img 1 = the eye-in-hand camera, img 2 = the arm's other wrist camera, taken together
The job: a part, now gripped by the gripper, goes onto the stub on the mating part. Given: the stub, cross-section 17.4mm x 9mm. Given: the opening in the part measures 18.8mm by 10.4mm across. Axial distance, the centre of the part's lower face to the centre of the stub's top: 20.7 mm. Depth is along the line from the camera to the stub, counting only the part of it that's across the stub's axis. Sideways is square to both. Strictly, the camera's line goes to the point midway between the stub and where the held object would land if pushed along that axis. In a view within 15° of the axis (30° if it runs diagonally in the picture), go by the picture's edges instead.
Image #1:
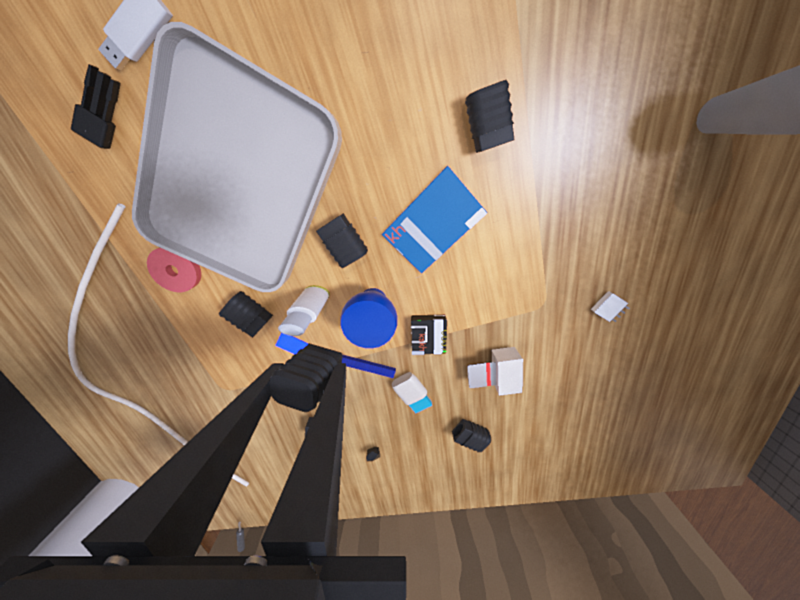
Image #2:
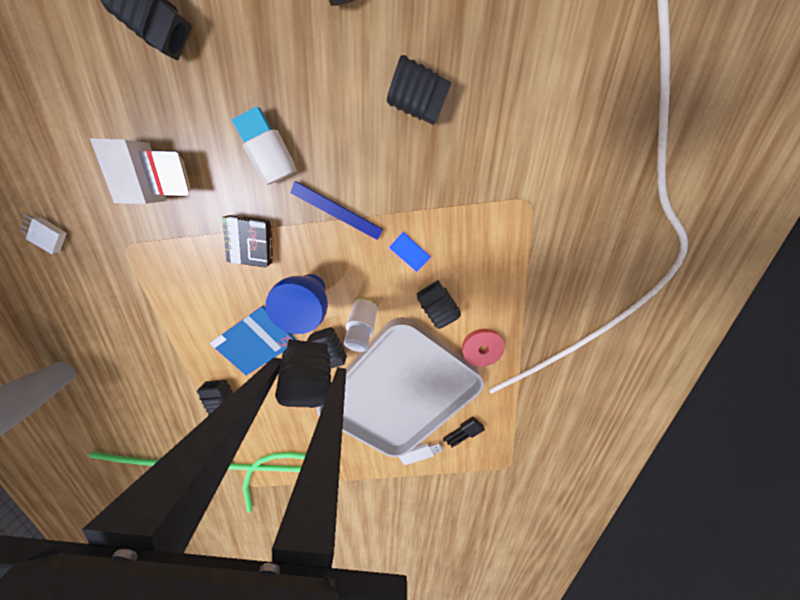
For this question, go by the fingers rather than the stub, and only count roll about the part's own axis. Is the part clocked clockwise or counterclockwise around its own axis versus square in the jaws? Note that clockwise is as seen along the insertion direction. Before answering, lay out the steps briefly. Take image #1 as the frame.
Across its leading end, its midline runs from (308, 352) to (342, 362)
Square in the fingers, that would run from (308, 354) to (342, 360)
So it's rolled about 9° clockwise
Final answer: Clockwise
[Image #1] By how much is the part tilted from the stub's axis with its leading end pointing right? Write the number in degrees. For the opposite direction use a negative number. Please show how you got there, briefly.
Leading end at (325, 357)
30 mm back along its center line: (296, 388)
If it were straight, that would be at (310, 391)
The difference has a component of 14.3 px left
At about 1.94 px/mm, that's 14.3 / 1.94 = 7.4 mm
Its tail end leans asin(7.4 / 30) = 14° that way, so its leading end points right
Final answer: +14
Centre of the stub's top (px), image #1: (290, 331)
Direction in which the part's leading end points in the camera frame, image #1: [0.26, -0.35, 0.90]
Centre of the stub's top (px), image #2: (355, 346)
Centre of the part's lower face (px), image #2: (306, 350)
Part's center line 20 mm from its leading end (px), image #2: (304, 373)
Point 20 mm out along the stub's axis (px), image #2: (350, 364)
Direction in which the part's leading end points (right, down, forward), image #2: [-0.24, -0.49, 0.84]
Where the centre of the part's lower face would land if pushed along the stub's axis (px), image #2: (315, 333)
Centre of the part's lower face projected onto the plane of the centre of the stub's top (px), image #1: (332, 339)
